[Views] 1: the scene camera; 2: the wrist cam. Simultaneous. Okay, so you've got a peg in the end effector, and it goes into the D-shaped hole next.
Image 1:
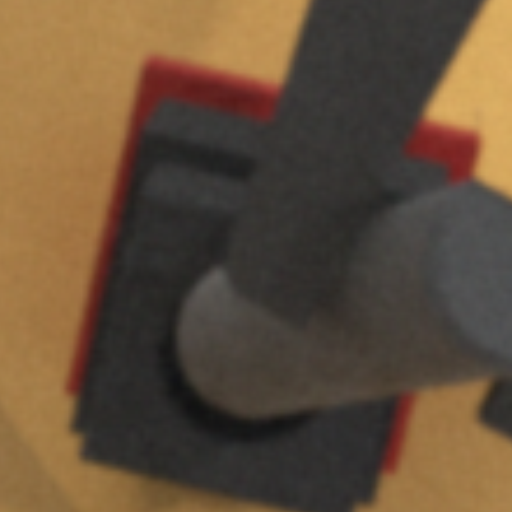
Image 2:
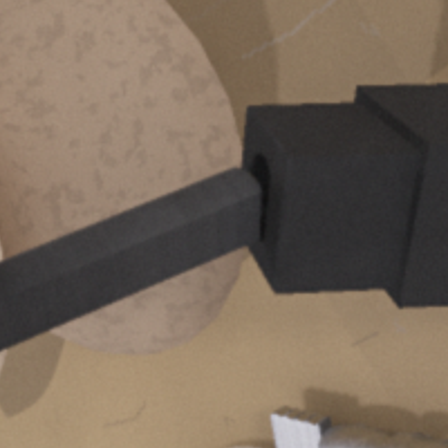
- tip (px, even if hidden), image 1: (251, 339)
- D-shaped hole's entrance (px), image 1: (246, 361)
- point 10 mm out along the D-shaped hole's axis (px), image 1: (240, 386)
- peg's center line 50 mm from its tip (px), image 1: (457, 286)
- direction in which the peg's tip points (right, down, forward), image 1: [-0.15, 0.03, 0.99]
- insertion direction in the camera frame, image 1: [0.13, -0.20, 0.97]
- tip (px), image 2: (251, 202)
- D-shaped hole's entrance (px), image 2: (258, 196)
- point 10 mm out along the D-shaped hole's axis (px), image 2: (192, 198)
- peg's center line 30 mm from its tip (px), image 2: (65, 279)
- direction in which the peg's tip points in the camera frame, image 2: [0.90, -0.36, 0.24]
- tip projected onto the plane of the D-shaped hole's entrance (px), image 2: (262, 201)
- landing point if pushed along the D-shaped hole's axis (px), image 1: (252, 335)
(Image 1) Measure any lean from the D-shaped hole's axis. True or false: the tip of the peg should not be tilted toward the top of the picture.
False
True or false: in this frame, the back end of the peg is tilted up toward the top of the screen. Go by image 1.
True
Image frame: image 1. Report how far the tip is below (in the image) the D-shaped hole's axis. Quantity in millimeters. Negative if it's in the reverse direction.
-2
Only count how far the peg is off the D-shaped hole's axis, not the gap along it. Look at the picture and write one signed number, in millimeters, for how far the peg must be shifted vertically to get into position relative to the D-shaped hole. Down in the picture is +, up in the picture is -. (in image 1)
+2 mm
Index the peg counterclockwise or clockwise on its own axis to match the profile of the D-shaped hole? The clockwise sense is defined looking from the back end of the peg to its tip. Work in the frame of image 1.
counterclockwise
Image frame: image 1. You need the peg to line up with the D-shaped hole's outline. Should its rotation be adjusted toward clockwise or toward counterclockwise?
It should be adjusted toward counterclockwise.
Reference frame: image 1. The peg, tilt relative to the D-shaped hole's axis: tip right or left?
left
